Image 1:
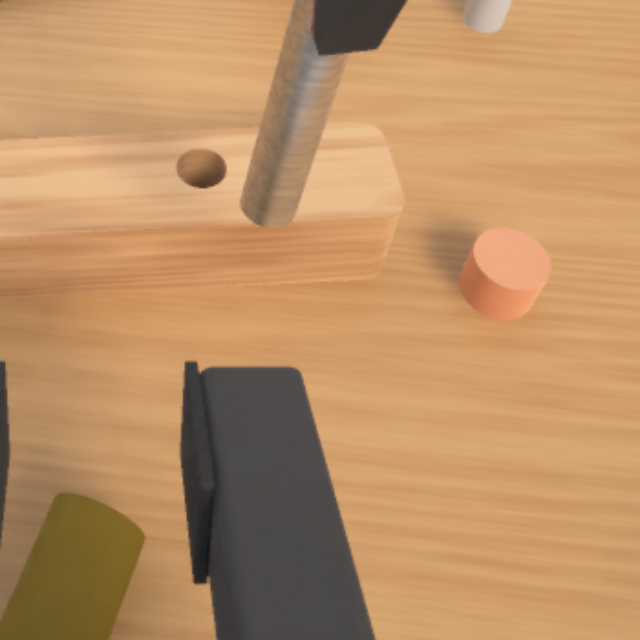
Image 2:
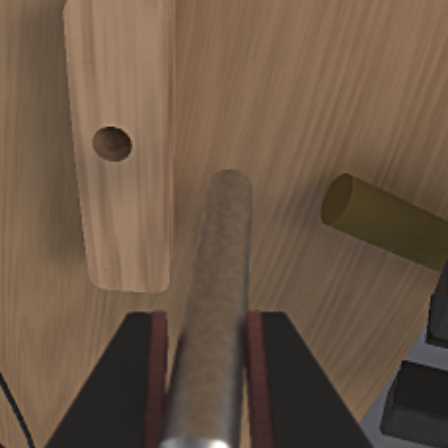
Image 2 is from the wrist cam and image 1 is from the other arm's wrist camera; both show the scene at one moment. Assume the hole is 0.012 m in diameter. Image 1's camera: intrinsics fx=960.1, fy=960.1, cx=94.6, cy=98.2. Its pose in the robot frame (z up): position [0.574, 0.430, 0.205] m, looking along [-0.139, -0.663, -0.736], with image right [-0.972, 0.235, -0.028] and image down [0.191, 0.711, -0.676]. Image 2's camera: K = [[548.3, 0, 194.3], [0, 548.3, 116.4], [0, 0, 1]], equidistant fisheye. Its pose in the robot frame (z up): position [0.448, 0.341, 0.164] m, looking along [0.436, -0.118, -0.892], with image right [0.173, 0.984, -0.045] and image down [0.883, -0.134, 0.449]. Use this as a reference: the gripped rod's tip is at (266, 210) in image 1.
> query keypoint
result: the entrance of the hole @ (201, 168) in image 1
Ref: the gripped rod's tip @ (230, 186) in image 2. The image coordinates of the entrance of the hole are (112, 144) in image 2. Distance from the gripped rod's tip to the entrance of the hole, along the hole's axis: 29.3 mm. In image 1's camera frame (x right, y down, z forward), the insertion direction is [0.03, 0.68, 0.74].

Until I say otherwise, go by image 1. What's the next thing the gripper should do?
Swing the gripped rod's tail end 5° to the left and 5° toward the viewer, pivoting on its leading end. Move the gripped rod 14.5 mm to the left and 31.6 mm away from the viewer. Then guide it straight in.
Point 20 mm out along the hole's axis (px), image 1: (206, 111)
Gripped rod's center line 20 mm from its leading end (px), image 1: (288, 137)
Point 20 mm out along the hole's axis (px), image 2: (98, 182)
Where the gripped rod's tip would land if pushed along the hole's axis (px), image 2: (229, 128)
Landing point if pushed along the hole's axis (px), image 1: (252, 292)
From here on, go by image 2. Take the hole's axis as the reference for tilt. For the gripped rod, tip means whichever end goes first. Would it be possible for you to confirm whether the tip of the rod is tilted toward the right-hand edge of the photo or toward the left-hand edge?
It is tilted toward the right-hand edge.
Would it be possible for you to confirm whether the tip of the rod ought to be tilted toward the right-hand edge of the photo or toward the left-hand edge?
It ought to be tilted toward the left-hand edge.
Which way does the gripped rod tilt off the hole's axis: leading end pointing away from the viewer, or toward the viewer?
Away
